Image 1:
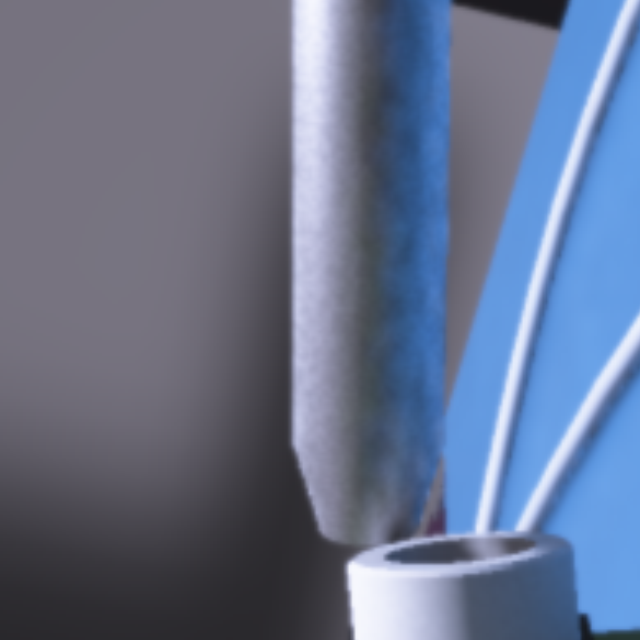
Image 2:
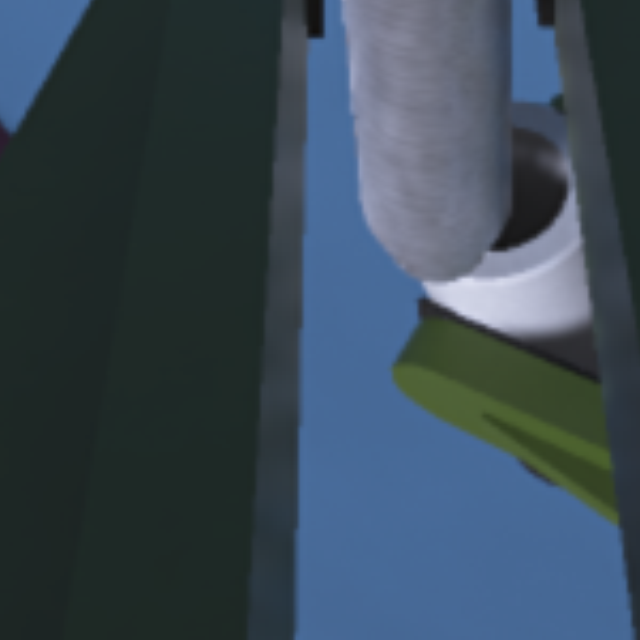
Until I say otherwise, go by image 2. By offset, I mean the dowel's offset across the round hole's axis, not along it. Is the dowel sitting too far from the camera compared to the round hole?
No
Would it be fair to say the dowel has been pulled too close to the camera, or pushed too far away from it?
pulled
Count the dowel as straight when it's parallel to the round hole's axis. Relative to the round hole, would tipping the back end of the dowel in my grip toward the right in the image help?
No
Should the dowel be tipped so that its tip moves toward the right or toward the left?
Its tip should move toward the right.
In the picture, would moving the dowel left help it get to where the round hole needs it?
No
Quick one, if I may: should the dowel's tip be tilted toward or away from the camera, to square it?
Toward
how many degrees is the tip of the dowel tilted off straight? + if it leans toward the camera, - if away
-5°
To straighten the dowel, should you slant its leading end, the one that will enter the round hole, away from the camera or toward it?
toward
